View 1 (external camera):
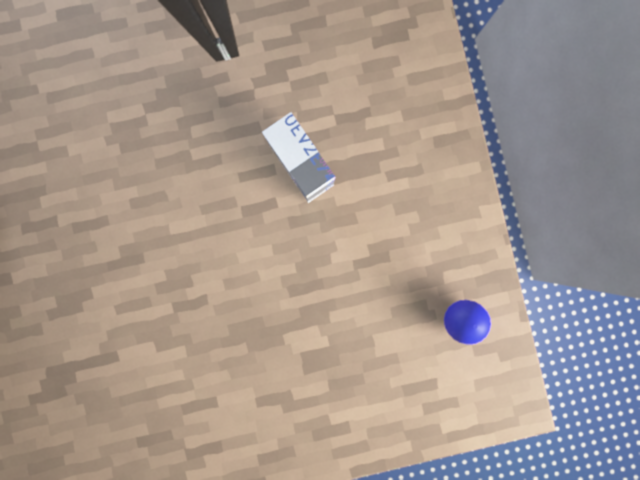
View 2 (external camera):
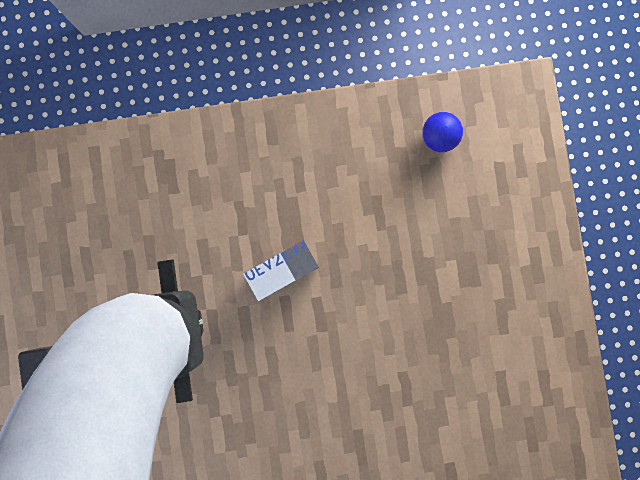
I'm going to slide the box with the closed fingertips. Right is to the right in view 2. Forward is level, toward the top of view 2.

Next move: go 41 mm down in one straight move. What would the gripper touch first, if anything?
Nothing
